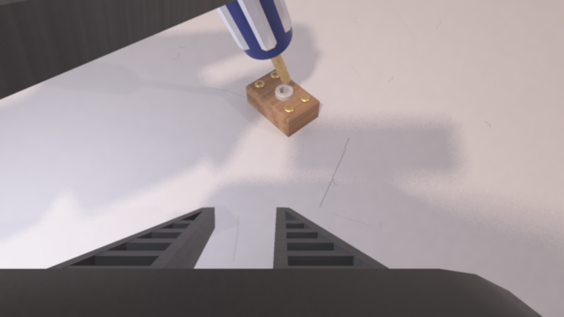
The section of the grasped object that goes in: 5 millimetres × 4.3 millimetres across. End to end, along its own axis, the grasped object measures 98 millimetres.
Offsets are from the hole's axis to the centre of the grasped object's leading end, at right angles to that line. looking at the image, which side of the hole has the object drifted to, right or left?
right
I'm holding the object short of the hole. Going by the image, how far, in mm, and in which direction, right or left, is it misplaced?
1 mm, right
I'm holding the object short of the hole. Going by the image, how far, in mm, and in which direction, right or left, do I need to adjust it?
1 mm, left
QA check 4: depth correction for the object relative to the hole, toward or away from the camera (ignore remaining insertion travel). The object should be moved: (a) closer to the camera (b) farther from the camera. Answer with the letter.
b
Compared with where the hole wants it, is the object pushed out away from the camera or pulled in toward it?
Pulled in
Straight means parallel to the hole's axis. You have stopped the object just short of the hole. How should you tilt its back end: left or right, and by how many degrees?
Right, 13°
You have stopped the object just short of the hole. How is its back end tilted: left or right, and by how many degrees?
Left, 13°
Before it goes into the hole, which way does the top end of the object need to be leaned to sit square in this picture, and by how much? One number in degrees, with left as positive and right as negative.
-13°
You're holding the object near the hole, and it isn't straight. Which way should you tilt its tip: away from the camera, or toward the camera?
toward
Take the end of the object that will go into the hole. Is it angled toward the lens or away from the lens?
Away from the lens
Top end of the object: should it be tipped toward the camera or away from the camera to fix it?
away
